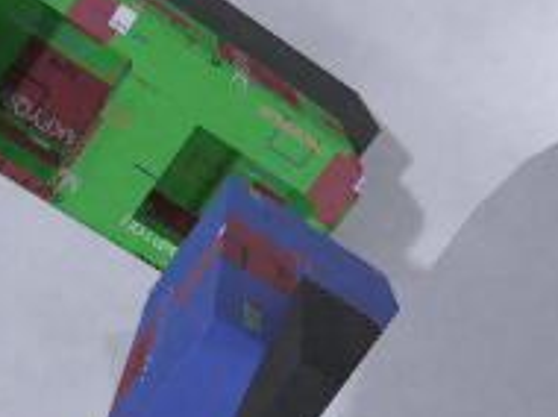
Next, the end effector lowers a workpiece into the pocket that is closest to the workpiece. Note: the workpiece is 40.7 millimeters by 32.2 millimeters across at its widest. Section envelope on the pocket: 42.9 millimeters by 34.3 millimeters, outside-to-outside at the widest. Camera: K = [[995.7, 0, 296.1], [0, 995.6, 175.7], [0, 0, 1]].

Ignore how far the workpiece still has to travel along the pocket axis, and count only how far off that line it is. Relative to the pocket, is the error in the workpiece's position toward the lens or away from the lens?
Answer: Toward the lens
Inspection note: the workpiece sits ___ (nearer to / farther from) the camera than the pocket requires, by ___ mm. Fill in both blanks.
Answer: Nearer to, 9.2 mm
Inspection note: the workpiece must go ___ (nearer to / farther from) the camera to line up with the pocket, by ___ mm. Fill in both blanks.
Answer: Farther from, 9.2 mm
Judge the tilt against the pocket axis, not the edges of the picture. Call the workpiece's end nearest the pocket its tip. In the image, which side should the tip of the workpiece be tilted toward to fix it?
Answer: Left
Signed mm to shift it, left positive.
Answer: 8.6 mm
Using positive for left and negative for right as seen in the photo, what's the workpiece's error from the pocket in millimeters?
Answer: -8.6 mm
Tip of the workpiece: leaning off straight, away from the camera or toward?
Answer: Away
